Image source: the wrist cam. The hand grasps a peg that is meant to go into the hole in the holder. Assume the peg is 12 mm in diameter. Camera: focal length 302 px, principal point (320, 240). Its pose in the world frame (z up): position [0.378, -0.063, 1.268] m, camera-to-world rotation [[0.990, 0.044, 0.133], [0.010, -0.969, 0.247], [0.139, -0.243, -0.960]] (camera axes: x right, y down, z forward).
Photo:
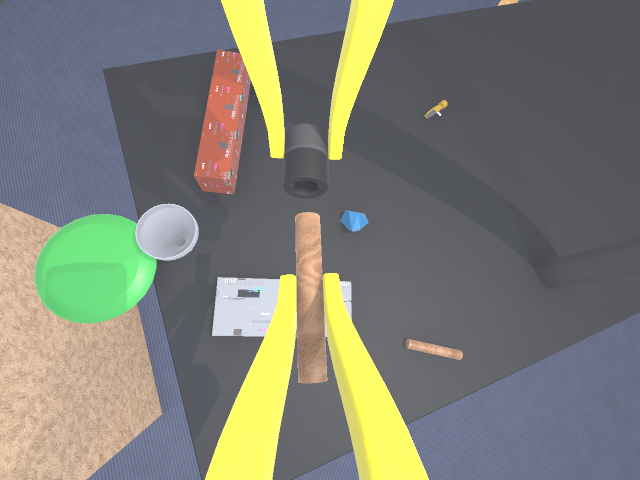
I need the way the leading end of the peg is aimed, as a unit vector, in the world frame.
[-0.04, 1.00, -0.09]
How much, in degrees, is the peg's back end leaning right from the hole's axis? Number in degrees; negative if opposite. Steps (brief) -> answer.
Leading end at (307, 217)
50 mm back along its center line: (310, 324)
If it were straight, that would be at (306, 324)
The difference has a component of 4.7 px right
At about 2.32 px/mm, that's 4.7 / 2.32 = 2.0 mm
Its back end leans asin(2.0 / 50) = 2° that way, so its leading end points left
Answer: 2
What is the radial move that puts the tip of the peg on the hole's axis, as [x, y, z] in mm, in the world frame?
[-0.9, -0.2, -2.3]
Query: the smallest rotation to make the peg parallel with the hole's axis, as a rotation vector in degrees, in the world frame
[0, 0, -2]
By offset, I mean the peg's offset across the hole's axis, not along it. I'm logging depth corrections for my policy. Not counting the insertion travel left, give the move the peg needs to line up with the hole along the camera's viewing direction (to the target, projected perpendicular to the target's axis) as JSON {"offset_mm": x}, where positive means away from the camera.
{"offset_mm": 2.2}
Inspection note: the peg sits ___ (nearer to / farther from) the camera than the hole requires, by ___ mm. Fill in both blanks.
Nearer to, 2.2 mm
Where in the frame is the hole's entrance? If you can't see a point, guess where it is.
(305, 188)
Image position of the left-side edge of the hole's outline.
(292, 188)
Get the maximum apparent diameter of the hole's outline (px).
26
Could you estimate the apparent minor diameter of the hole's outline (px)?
13
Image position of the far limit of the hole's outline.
(305, 194)
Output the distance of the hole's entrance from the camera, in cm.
15.6 cm
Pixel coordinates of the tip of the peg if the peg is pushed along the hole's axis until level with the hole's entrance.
(307, 186)
